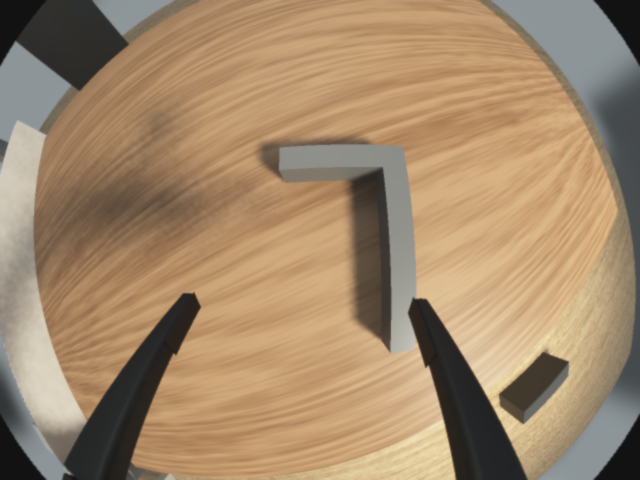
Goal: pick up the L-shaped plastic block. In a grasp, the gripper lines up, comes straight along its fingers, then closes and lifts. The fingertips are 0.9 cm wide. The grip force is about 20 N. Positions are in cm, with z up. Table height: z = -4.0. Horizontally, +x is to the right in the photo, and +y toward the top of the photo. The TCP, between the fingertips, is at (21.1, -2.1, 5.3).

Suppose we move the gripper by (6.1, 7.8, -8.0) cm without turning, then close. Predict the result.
It's held firmly, and lifts cleanly.

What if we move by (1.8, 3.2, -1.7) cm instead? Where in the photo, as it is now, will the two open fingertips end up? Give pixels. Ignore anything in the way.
(247, 233) and (429, 233)

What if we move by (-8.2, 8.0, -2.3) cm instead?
(134, 170) and (243, 152)

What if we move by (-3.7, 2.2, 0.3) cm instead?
(138, 248) and (319, 251)

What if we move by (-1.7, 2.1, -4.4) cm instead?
(211, 254) and (355, 256)
